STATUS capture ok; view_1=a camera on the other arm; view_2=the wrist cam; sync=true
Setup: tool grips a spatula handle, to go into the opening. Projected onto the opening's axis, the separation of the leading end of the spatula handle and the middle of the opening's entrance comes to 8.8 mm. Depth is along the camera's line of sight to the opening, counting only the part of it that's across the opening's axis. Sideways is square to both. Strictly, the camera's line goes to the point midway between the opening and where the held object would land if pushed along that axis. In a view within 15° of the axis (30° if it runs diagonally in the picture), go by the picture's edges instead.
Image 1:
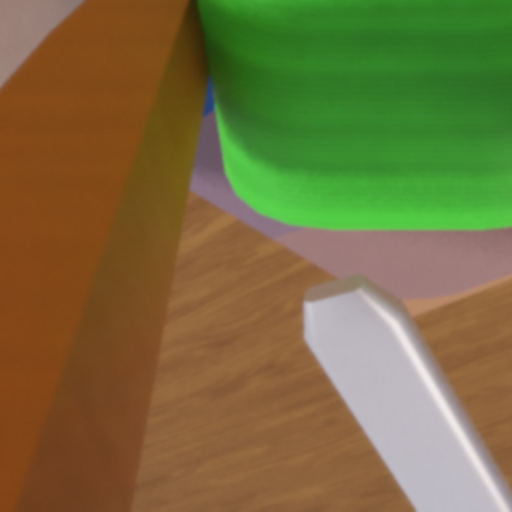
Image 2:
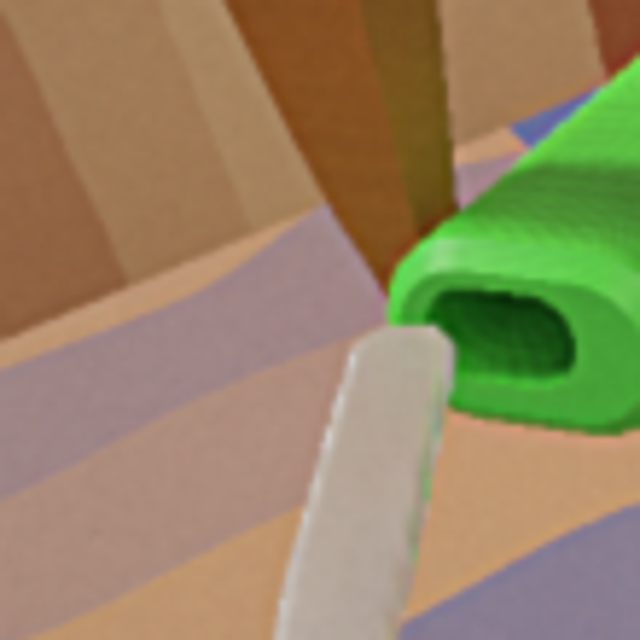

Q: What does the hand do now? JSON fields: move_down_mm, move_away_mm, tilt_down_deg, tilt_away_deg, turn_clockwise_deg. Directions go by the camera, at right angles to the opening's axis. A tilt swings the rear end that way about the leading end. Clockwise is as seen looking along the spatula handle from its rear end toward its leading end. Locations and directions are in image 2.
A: {"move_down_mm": 5.6, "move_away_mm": -0.6, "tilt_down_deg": -13, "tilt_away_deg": 16, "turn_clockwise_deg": 0}
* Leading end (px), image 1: (333, 288)
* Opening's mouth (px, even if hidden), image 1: (386, 174)
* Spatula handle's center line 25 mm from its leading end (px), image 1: (449, 476)
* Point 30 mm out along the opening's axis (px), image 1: (402, 422)
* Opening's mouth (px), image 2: (499, 337)
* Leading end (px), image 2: (408, 335)
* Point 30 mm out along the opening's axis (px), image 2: (344, 491)
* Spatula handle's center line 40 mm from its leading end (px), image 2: (353, 562)
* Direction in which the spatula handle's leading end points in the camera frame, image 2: [0.01, -0.49, 0.87]
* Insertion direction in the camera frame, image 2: [0.36, -0.49, 0.80]
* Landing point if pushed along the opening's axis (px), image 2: (452, 295)
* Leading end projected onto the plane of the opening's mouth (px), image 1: (325, 206)
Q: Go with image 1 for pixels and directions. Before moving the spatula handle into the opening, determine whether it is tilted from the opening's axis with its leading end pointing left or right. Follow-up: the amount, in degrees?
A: Left, 20.1°
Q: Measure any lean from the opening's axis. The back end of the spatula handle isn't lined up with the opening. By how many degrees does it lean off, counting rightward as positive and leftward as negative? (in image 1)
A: +20.1°
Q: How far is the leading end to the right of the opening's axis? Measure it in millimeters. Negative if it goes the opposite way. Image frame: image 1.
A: -4.8
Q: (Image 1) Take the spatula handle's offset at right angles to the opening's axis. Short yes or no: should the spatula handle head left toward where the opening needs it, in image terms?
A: No
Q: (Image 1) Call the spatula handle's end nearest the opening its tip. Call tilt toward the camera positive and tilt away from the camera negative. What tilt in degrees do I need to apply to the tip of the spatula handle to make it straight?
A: +4.4°
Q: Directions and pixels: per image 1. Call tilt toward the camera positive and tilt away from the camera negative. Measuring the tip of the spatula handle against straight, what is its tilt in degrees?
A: -4.4°
